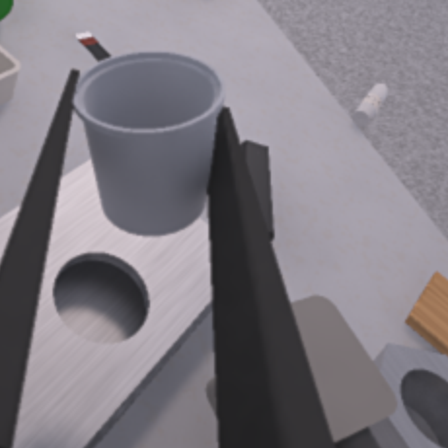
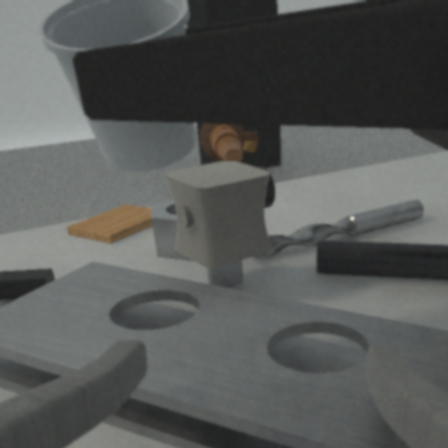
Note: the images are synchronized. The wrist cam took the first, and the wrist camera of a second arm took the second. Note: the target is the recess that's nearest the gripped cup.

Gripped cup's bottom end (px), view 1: (153, 197)
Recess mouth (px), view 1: (102, 295)
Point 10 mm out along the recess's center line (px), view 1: (110, 275)
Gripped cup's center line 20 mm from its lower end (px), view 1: (150, 136)
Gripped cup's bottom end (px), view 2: (150, 144)
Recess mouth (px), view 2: (154, 308)
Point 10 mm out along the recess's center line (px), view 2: (150, 282)
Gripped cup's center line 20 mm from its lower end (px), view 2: (130, 75)
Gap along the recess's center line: 54 mm
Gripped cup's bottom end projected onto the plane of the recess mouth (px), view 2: (174, 305)
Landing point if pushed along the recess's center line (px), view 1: (103, 315)

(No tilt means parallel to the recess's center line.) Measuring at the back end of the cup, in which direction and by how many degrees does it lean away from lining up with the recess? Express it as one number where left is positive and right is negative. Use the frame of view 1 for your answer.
+20°

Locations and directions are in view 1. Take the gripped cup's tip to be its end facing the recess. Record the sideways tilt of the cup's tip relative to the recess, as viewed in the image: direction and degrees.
Right, 20°

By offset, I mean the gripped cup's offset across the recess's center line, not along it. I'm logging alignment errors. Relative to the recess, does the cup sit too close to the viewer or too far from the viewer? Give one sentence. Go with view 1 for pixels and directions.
It sits too close to the viewer.

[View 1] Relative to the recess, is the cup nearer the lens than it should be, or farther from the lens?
Nearer

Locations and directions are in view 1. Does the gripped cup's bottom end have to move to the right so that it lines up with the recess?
No

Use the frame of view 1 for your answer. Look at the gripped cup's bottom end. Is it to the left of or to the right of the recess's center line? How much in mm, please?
3 mm right

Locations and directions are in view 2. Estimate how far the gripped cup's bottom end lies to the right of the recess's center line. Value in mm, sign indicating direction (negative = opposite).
+7

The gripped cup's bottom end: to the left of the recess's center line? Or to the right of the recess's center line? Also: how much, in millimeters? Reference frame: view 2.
7 mm right
